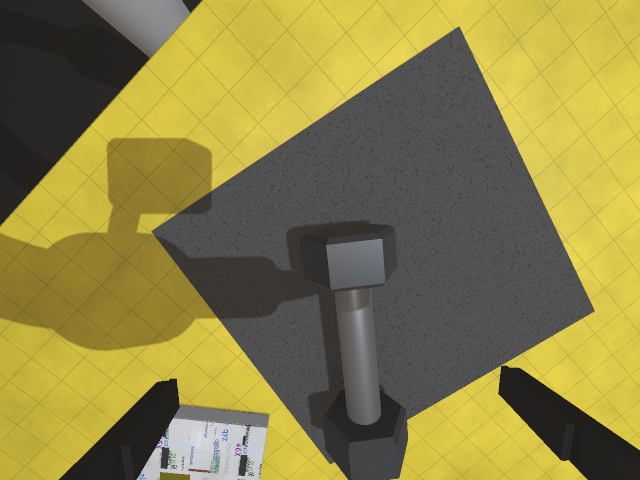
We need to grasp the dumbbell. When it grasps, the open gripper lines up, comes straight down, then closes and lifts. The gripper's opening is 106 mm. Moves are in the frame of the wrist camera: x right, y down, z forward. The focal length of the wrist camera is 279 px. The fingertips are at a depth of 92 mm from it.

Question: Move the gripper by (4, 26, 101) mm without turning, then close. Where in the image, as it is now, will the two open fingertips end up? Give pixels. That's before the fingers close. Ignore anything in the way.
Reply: (259, 349) and (412, 344)

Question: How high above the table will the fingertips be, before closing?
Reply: 23 mm

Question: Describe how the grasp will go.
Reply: It's held firmly, and lifts cleanly.
